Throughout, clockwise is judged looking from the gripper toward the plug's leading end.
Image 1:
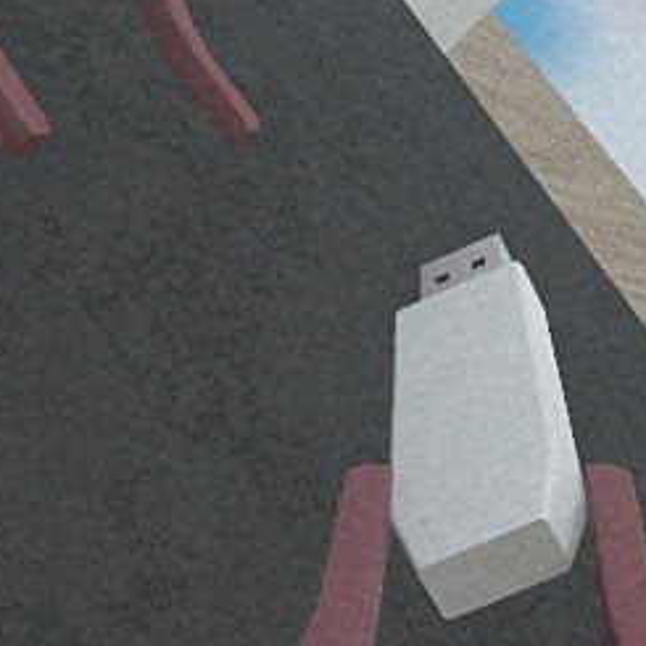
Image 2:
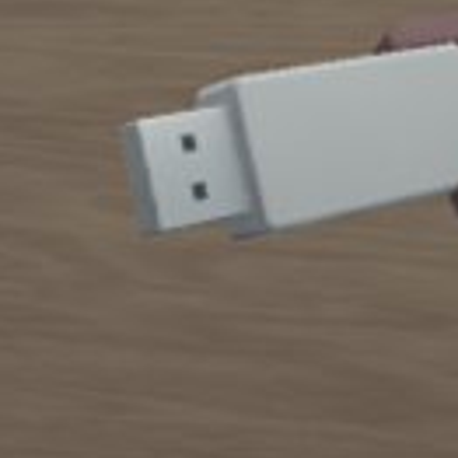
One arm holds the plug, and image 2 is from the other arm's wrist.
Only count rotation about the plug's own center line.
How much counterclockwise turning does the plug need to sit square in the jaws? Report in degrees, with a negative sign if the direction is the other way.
-24
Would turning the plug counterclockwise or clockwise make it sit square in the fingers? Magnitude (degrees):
24° clockwise
